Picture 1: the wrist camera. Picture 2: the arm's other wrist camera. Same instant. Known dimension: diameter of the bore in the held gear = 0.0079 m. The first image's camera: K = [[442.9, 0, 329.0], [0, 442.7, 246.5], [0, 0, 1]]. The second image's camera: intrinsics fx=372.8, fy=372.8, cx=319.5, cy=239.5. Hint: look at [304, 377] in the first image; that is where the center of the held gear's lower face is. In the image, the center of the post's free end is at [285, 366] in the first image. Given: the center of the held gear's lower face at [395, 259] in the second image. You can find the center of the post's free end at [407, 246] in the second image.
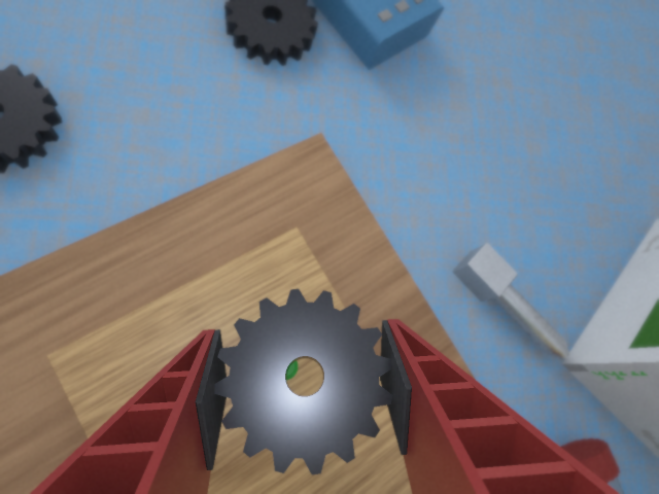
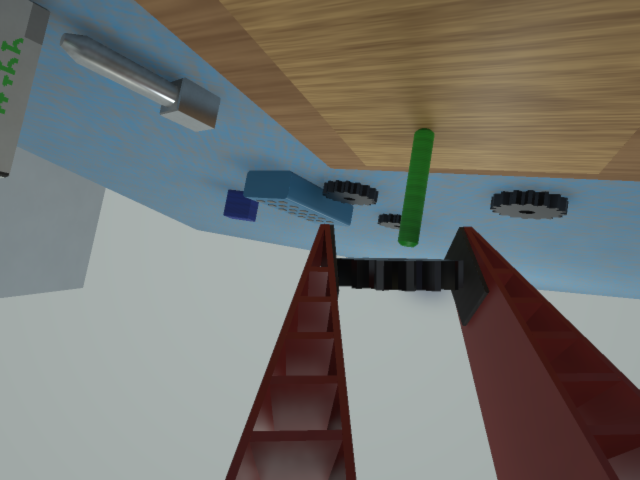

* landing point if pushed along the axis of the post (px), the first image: [301, 376]
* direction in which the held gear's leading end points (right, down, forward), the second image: [0.01, -1.00, 0.03]
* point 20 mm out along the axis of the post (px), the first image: [299, 365]
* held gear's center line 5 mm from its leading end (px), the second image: [395, 276]
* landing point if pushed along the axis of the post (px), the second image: [398, 243]
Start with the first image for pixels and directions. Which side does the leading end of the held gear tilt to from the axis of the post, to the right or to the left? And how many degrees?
right, 9°
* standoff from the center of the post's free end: 0.0045 m
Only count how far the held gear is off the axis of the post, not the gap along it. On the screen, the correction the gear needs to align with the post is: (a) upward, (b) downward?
(a) upward
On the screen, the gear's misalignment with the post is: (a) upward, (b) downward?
(b) downward
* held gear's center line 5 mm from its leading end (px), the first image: [304, 376]
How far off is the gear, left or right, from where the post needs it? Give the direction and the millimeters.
3.6 mm right
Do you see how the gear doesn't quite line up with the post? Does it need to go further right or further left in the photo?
It needs to go further left.
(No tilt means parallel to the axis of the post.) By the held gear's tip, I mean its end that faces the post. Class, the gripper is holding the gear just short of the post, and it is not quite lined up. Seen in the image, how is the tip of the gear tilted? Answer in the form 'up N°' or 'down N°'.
down 2°
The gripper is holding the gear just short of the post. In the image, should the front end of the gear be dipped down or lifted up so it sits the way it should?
up
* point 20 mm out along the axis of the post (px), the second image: [396, 314]
